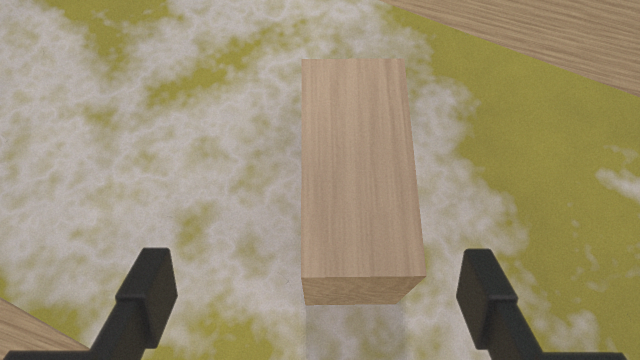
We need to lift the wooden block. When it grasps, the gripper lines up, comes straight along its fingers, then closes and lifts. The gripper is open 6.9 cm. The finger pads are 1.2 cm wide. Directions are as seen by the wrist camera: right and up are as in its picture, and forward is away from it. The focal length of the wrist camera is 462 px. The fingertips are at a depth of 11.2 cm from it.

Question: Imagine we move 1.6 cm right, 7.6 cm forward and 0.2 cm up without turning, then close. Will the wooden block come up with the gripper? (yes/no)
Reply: yes
